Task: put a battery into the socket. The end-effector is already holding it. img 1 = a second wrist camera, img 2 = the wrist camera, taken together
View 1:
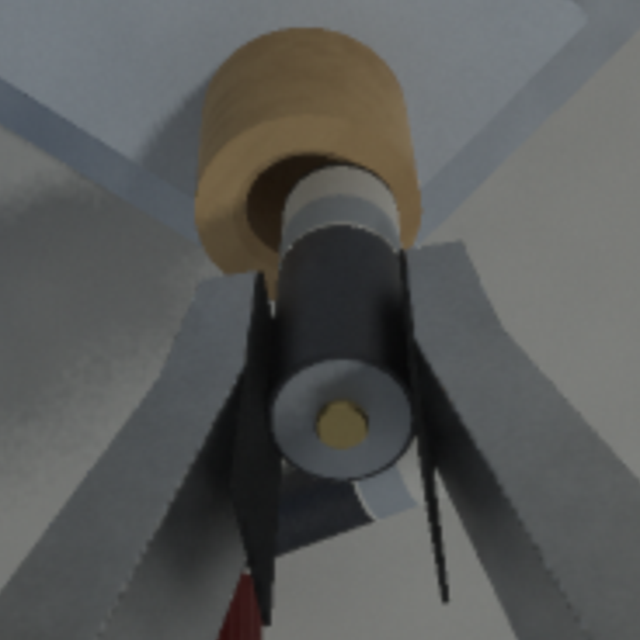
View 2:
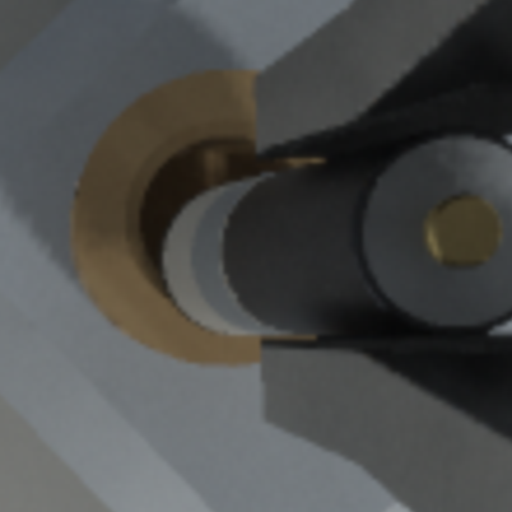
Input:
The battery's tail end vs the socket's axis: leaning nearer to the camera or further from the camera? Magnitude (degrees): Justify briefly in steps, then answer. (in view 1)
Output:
Tip at [340, 213]
50 mm back along its center line: [341, 420]
If it were straight, that would be at [362, 498]
The difference has a component of 72.1 px nearer to the camera
At about 7.59 px/mm, that's 72.1 / 7.59 = 9.5 mm
Its tail end leans asin(9.5 / 50) = 11° that way, so its tip points further from the camera
Final answer: Nearer, 11°

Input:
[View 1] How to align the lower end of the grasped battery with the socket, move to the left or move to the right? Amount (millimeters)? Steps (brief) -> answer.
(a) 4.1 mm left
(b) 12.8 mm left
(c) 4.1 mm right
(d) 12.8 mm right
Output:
Tip at [340, 213], socket at [308, 215]
Gap along the axis ≈ 1.4 mm
Pushed straight in, it lands at [340, 207]
Its miss has a component of 32.1 px to the right
Scale that way ≈ 7.88 px/mm
Offset = 32.1 / 7.88 = 4.1 mm
Final answer: a

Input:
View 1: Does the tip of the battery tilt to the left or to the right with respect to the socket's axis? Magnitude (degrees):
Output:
Right, 2°

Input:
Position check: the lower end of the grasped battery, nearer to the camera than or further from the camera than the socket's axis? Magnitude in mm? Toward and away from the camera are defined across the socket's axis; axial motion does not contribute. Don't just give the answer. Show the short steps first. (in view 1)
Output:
Tip at [340, 213], socket at [308, 215]
Gap along the axis ≈ 1.4 mm
Pushed straight in, it lands at [340, 207]
Its miss has a component of 5.3 px nearer to the camera
Scale that way ≈ 6.58 px/mm
Offset = 5.3 / 6.58 = 0.8 mm
Final answer: Nearer, 0.8 mm
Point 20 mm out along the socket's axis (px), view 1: [312, 310]
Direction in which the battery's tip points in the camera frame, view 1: [-0.02, -0.47, 0.88]
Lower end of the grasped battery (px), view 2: [232, 260]
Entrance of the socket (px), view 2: [226, 218]
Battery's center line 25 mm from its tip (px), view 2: [325, 248]
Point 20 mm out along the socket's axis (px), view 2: [250, 207]
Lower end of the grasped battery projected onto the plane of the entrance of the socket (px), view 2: [230, 260]

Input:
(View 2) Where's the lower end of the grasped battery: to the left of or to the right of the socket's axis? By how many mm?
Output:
Right, 0.5 mm

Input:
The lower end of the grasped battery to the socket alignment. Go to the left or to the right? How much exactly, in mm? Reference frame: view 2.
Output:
Left, 0.5 mm
